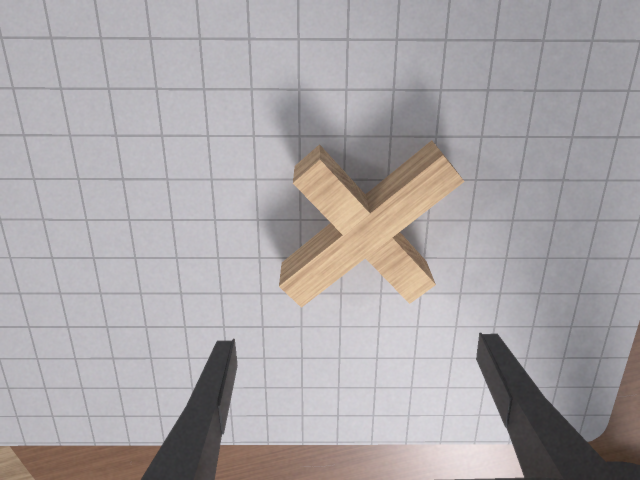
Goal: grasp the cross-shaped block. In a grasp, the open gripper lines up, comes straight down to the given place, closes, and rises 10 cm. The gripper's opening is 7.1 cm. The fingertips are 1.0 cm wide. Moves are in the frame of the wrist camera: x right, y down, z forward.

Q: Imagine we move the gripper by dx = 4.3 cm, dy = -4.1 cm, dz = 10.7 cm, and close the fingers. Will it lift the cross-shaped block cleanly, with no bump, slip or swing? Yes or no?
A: No

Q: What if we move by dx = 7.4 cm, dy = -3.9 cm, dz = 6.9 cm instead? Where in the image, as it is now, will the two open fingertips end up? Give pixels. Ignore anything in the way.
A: [437, 226] and [606, 222]

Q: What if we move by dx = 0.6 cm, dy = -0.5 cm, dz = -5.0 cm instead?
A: [228, 378] and [579, 369]
